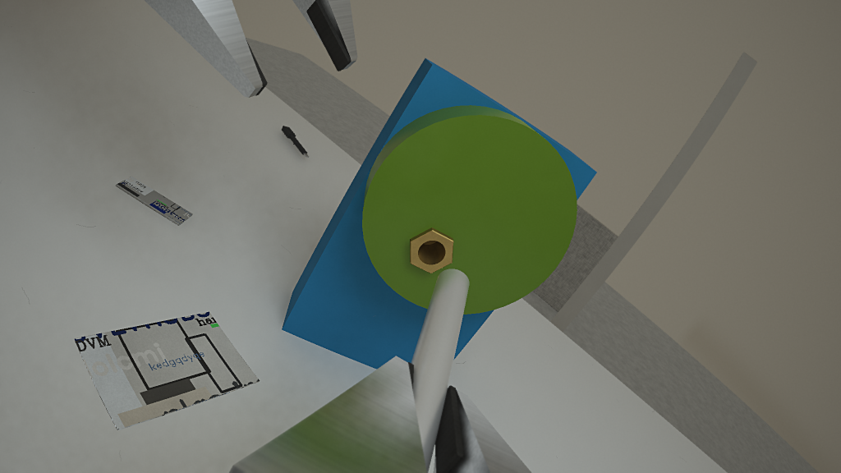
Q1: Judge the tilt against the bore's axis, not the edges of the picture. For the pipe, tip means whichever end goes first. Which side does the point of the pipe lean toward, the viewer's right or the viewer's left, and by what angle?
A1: The viewer's right, 16.0°
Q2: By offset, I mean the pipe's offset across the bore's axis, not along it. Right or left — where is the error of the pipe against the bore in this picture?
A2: Right
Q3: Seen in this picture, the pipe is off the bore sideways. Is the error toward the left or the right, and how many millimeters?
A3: Toward the right, 6.2 mm
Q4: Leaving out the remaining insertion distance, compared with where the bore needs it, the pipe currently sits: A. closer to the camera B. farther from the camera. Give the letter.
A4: A
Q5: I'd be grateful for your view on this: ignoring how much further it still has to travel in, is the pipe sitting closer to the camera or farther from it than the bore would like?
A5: closer
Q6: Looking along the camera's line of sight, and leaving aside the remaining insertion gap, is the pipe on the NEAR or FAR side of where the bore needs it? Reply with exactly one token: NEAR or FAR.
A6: NEAR
